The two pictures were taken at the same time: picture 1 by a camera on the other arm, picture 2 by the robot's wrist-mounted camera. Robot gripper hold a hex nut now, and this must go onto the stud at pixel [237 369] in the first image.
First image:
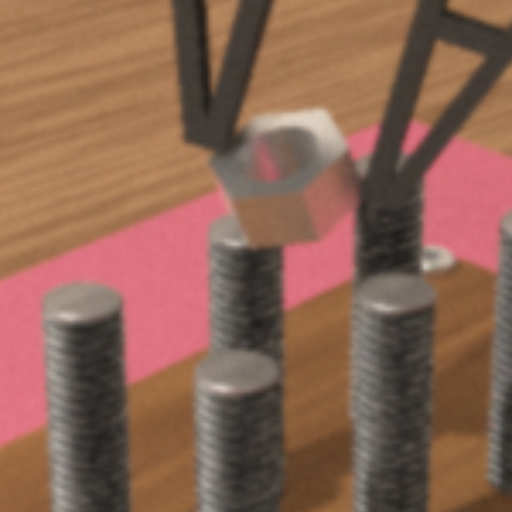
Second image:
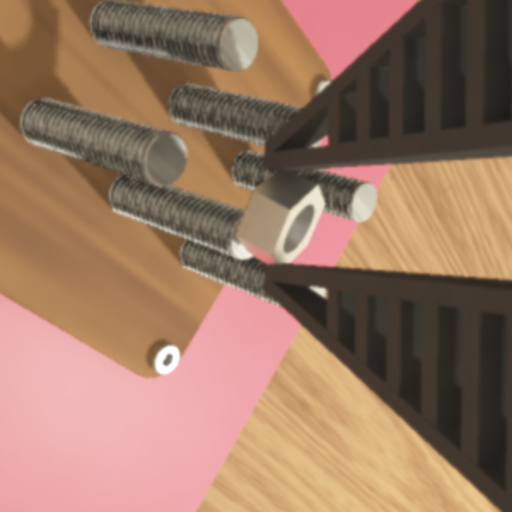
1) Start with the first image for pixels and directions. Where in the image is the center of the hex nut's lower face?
(297, 205)
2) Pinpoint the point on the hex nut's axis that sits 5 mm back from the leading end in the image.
(283, 167)
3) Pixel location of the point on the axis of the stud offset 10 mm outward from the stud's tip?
(236, 271)
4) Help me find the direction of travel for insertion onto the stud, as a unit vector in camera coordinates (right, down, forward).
[-0.08, 0.86, 0.50]
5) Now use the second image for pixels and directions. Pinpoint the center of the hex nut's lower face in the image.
(262, 208)
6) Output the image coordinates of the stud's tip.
(364, 202)
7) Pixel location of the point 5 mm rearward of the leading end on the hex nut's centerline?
(289, 223)
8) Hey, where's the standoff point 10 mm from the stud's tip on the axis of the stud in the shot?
(409, 215)
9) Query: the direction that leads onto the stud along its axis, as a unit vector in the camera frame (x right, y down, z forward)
[-0.75, -0.26, 0.61]
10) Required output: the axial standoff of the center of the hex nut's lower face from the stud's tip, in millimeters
2.7 mm
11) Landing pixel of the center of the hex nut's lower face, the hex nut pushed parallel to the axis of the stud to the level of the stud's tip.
(250, 204)
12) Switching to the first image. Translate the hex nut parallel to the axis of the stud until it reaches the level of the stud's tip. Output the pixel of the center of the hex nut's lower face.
(297, 229)
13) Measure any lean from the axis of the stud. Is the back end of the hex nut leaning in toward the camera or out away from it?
toward
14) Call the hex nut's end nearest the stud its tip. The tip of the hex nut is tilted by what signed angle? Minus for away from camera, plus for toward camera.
-14°
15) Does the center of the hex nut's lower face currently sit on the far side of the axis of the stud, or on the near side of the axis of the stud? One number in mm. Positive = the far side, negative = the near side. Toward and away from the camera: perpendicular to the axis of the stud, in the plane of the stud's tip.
29.5
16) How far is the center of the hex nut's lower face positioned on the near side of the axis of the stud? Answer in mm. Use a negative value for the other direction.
-29.5
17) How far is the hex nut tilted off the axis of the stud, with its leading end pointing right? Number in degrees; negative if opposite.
17
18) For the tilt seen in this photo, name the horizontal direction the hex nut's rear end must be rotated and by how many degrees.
Right, 17°
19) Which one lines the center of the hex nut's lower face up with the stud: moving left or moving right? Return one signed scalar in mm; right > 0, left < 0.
-5.8
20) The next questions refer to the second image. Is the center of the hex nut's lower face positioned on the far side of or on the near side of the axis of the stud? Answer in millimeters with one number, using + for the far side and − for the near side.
-29.5
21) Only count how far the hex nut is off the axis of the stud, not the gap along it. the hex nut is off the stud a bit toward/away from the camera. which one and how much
toward, 29.5 mm
